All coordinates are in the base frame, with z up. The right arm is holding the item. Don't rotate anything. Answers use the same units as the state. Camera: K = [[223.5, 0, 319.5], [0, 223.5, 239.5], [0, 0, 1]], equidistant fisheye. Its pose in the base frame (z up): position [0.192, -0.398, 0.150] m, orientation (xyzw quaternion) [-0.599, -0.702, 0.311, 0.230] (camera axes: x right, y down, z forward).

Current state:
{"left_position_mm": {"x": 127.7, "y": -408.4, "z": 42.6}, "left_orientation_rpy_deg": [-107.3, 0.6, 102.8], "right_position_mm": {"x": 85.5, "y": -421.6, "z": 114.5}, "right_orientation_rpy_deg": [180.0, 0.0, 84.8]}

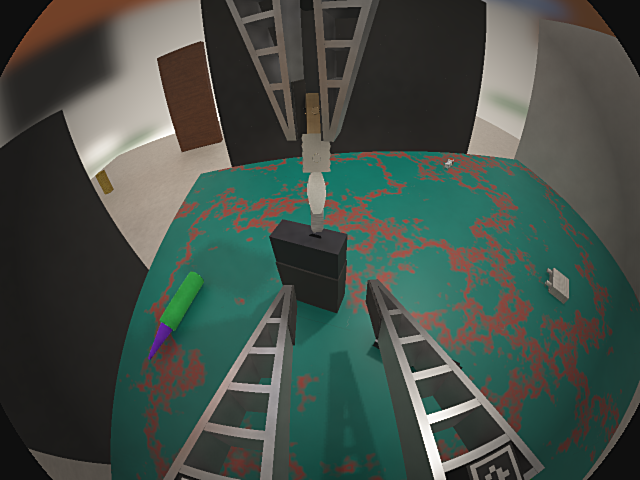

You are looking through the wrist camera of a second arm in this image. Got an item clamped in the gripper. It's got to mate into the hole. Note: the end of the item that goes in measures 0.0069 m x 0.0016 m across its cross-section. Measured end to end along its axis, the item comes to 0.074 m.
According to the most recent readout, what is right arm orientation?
[180.0, 0.0, 84.8]
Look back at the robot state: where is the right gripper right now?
{"x": 85.5, "y": -421.6, "z": 114.5}
